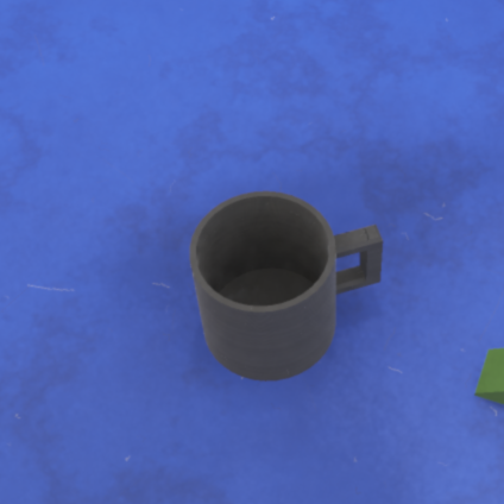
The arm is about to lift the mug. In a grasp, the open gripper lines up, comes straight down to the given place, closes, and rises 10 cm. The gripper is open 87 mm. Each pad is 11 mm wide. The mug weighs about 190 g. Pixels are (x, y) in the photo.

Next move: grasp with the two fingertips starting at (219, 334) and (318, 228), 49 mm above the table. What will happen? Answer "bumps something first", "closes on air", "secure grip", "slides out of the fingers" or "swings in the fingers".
secure grip
